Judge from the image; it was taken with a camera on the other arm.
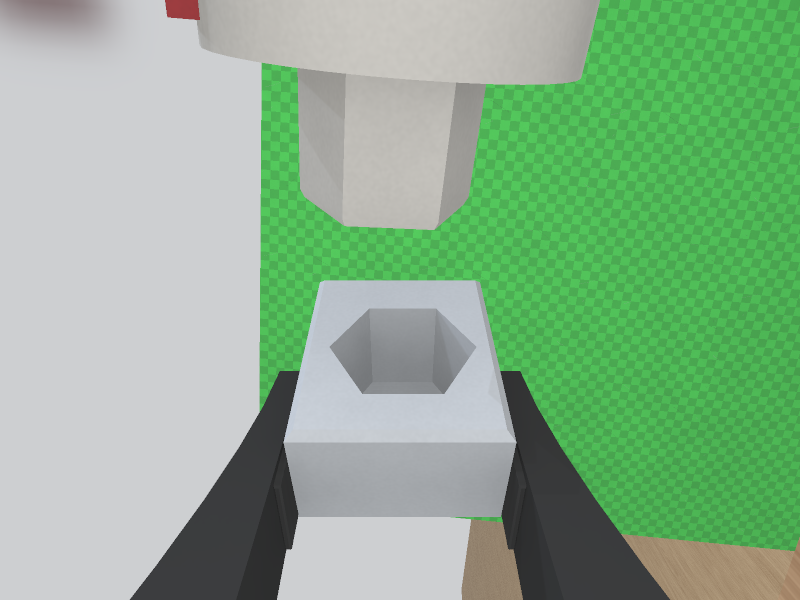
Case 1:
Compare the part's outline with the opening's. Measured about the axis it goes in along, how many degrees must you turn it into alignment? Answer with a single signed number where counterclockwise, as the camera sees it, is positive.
-5 degrees
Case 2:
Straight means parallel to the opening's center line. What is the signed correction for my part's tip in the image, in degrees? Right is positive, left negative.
5°
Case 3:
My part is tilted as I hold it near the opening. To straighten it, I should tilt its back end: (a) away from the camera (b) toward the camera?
b
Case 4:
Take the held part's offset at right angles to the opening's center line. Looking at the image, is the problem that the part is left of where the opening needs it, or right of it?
It's left of it.
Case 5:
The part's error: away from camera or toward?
Away from the camera.
